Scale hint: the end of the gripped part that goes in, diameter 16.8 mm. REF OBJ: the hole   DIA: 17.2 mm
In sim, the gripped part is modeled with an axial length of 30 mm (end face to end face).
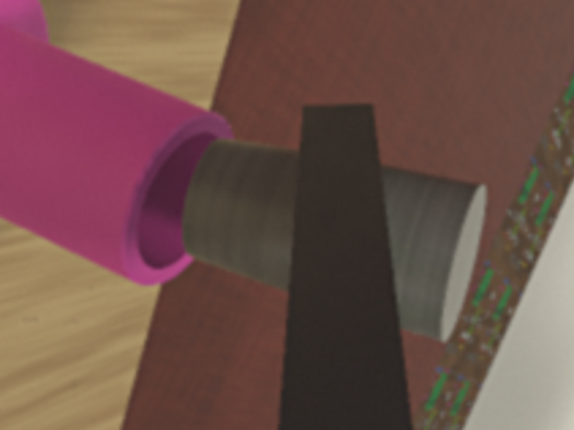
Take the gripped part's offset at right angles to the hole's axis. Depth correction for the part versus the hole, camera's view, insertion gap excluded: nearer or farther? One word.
farther
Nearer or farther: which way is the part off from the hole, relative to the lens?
Nearer
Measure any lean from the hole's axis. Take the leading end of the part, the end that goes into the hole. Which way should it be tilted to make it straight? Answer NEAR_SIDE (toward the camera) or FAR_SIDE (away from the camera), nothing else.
FAR_SIDE
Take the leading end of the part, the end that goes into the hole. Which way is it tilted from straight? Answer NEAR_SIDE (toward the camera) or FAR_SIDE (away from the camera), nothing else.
NEAR_SIDE
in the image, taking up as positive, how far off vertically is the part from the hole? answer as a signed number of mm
+1.5 mm
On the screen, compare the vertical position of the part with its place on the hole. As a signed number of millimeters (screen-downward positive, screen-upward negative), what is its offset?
-1.5 mm
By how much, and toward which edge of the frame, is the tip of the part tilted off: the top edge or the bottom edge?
9.3° toward the bottom edge
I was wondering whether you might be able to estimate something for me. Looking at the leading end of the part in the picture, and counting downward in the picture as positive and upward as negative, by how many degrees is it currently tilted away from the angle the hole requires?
+9.3°
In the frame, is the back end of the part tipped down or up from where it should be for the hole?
up
